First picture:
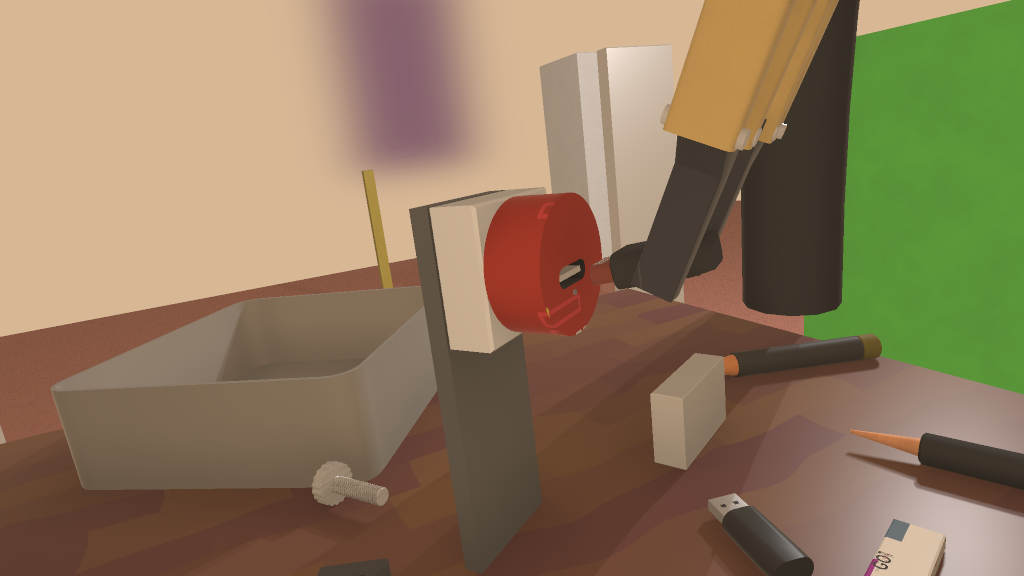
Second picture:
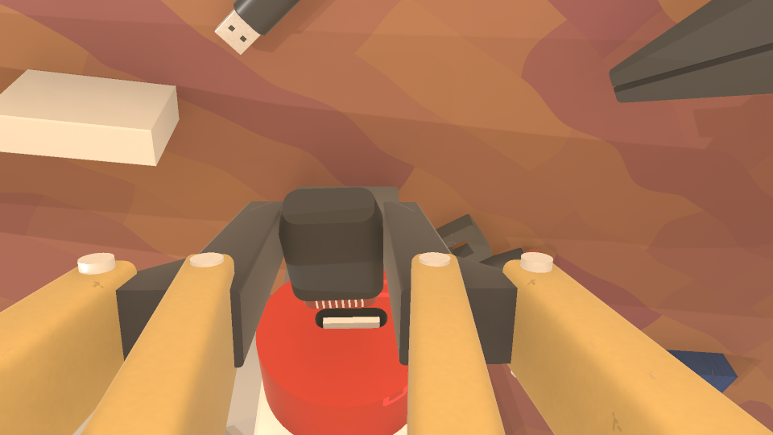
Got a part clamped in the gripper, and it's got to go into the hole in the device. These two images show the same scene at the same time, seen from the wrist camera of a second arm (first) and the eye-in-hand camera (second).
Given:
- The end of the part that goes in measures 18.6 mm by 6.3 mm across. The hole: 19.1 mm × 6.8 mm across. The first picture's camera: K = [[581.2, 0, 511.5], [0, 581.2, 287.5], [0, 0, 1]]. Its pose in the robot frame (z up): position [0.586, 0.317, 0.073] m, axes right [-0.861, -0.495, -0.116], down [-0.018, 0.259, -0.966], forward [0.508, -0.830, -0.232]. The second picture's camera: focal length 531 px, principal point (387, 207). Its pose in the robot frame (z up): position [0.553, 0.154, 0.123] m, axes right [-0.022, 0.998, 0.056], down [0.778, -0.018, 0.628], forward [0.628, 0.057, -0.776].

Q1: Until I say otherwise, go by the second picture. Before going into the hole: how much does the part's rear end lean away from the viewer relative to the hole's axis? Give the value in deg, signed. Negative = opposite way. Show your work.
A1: Tip at (340, 297)
30 mm back along its center line: (331, 222)
If it were straight, that would be at (338, 205)
The difference has a component of 15.7 px toward the viewer
At about 2.97 px/mm, that's 15.7 / 2.97 = 5.3 mm
Its rear end leans asin(5.3 / 30) = 10° that way, so its tip points away from the viewer
Final answer: -10

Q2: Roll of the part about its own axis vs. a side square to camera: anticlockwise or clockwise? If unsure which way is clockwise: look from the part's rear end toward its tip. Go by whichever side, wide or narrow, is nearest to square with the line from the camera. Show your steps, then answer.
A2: Across its tip, its midline runs from (304, 298) to (376, 296)
Square to the camera, that would run from (304, 302) to (376, 292)
So it's rolled about 7° clockwise
Final answer: Clockwise

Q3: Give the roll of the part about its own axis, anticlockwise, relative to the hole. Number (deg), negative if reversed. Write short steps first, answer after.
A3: Across its tip, its midline runs from (304, 298) to (376, 296)
Matched to the hole, that would run from (303, 299) to (376, 295)
So it's rolled about 1° clockwise
Final answer: -1

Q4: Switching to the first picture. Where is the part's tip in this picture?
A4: (600, 271)

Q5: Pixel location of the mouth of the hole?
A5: (572, 273)

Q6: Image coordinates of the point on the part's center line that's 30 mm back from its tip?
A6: (695, 252)

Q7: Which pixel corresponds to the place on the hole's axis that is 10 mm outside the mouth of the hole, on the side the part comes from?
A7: (601, 273)

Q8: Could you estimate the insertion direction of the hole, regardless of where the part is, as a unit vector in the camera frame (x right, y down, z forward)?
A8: [-0.85, -0.02, 0.53]

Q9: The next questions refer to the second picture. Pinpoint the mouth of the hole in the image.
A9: (351, 318)

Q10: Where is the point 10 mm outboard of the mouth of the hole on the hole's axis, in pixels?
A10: (351, 292)

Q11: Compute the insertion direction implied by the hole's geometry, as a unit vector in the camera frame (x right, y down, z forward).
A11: [-0.04, 0.78, 0.63]

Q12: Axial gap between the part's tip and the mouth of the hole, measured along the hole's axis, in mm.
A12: 8.3 mm

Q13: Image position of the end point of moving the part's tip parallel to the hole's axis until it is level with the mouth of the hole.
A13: (340, 318)

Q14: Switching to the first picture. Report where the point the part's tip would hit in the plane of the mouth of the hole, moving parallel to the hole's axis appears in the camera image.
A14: (576, 270)
